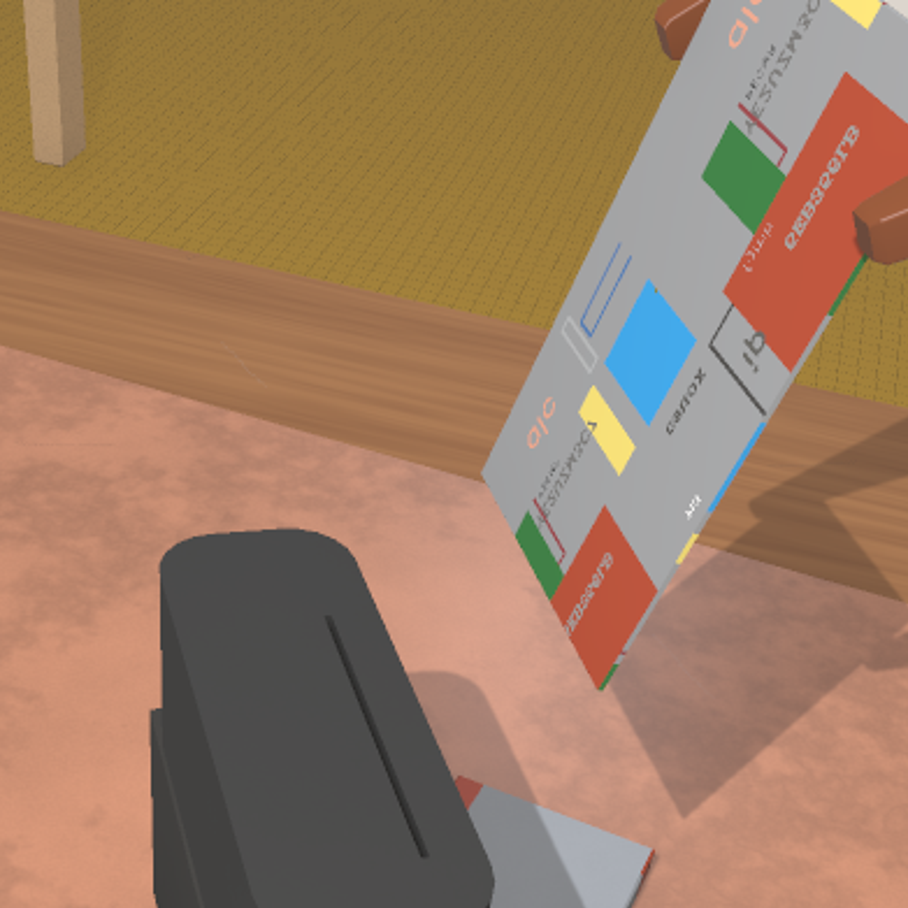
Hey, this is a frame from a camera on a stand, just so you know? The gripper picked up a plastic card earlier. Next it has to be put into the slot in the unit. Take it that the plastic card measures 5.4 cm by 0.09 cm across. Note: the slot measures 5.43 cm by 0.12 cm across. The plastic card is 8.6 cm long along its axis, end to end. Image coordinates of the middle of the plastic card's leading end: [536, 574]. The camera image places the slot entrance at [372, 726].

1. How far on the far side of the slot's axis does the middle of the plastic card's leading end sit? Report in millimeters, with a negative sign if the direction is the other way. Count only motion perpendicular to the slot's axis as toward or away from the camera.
25
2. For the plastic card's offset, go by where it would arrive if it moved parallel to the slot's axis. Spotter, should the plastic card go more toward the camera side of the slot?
Yes
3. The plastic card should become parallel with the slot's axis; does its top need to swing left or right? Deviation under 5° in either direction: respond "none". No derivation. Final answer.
left
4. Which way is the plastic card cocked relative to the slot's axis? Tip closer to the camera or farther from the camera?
closer
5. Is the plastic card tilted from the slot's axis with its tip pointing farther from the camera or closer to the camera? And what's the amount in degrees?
5° closer
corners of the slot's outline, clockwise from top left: [325, 620], [332, 619], [427, 851], [418, 852]
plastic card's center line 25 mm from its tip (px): [613, 433]
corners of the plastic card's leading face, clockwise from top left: [482, 479], [487, 480], [598, 685], [593, 684]
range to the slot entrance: 21.9 cm
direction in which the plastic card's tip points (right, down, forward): [-0.37, 0.69, 0.62]
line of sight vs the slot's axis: 50°
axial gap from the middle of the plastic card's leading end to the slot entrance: 13 mm
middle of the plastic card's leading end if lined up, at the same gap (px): [380, 653]
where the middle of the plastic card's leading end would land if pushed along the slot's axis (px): [522, 645]
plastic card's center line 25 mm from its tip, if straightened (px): [566, 426]
